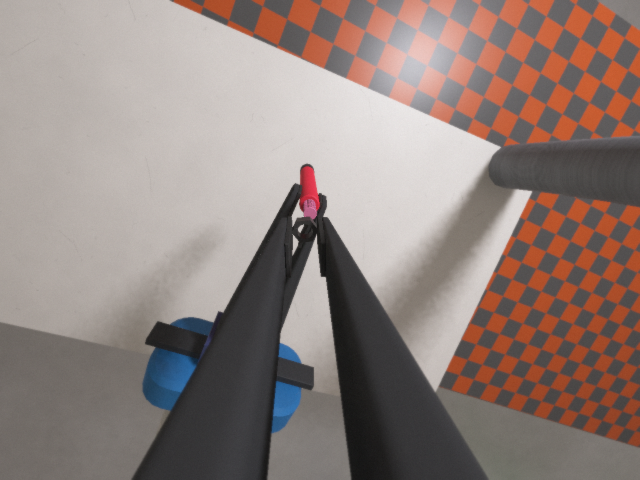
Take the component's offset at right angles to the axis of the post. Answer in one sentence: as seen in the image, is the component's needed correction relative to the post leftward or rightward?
Its needed correction is rightward.

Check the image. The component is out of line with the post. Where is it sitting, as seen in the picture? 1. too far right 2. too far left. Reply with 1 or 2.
2

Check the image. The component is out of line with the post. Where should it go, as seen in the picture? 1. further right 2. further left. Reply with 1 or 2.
1

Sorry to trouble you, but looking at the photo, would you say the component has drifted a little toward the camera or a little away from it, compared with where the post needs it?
away
